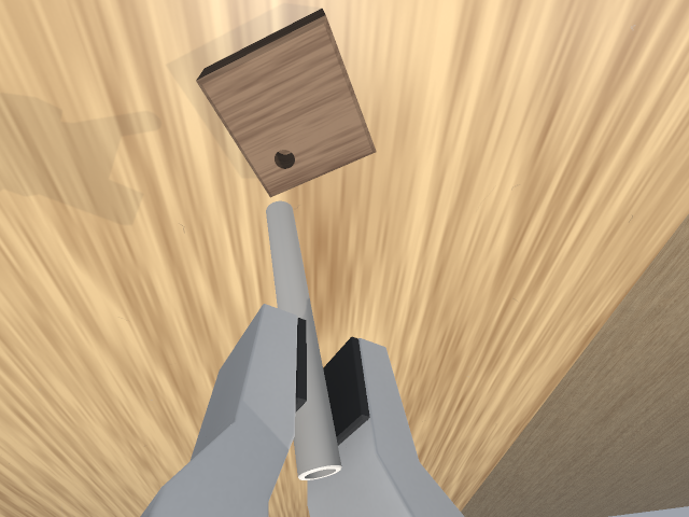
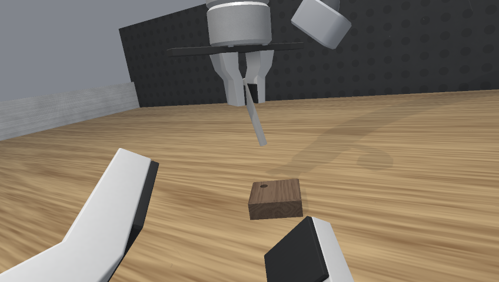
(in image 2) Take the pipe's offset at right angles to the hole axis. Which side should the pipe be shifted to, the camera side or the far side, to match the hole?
The far side, 2.2 mm.
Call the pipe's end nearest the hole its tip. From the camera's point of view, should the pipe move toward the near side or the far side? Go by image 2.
Toward the far side.
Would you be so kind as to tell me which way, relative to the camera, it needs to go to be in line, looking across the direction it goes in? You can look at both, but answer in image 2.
Away from the camera
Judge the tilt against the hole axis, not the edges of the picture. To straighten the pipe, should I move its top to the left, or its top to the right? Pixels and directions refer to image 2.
Top to the right
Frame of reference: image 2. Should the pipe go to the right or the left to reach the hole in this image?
The left
